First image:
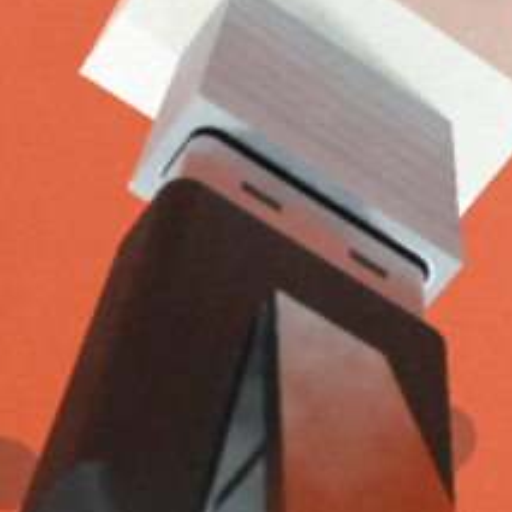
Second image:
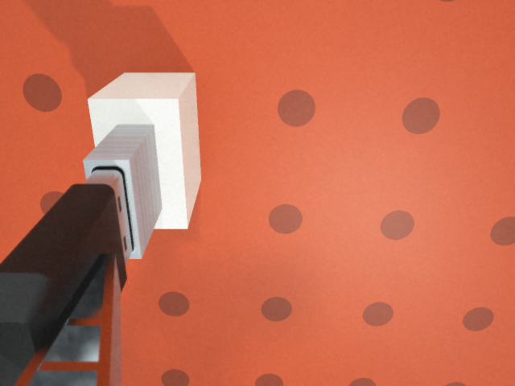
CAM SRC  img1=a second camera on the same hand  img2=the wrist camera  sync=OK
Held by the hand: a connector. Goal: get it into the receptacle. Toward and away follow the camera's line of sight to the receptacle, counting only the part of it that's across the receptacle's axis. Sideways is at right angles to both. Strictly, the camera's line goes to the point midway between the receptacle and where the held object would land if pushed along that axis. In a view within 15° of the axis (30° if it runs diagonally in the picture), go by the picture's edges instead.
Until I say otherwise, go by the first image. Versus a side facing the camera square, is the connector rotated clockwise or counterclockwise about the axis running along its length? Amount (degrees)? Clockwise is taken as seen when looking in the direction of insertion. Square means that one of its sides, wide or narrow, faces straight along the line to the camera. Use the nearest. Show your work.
Across its tip, its midline runs from (175, 159) to (407, 304)
Square to the camera, that would run from (153, 215) to (432, 252)
So it's rolled about 27° clockwise
Final answer: Clockwise, 27°

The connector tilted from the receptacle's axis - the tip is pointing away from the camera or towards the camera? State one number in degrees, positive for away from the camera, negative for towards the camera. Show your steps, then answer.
Tip at (294, 233)
10 mm back along its center line: (285, 293)
If it were straight, that would be at (285, 294)
The difference has a component of 0.4 px towards the camera
At about 10.5 px/mm, that's 0.4 / 10.5 = 0.0 mm
Its back end leans asin(0.0 / 10) = 0° that way
Final answer: 0
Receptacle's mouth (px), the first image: (297, 227)
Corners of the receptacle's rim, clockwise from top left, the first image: (202, 116), (439, 268), (386, 330), (151, 185)
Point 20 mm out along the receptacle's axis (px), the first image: (279, 356)
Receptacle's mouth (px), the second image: (113, 212)
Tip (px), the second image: (112, 214)
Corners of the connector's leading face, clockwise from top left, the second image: (90, 169), (121, 169), (133, 255), (104, 255)
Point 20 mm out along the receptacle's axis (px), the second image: (88, 253)
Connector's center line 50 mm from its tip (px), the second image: (22, 360)
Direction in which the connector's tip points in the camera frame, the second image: [0.00, -0.42, 0.91]
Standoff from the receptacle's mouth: 1.2 mm
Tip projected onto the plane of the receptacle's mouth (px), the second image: (114, 212)
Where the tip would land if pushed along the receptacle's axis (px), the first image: (295, 227)

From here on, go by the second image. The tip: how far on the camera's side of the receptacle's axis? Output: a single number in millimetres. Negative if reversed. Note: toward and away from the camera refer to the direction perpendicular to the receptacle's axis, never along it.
-0.1
